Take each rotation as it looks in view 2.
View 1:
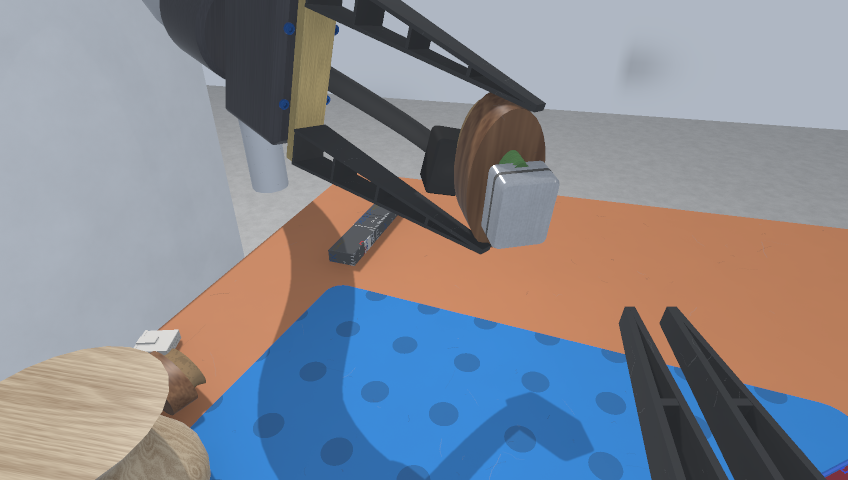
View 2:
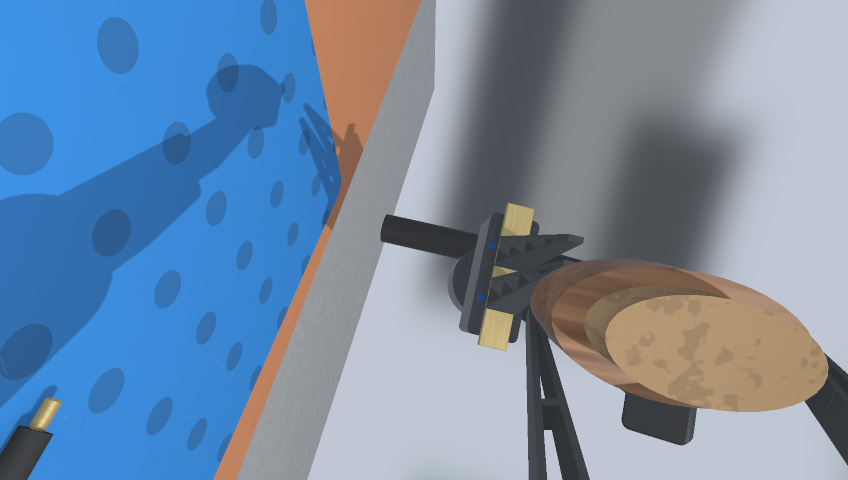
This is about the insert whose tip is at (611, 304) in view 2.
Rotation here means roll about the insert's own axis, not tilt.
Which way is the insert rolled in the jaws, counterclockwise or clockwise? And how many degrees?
Clockwise, 12 degrees
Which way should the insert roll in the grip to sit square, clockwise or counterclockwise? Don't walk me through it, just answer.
Counterclockwise
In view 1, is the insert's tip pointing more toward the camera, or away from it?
Toward
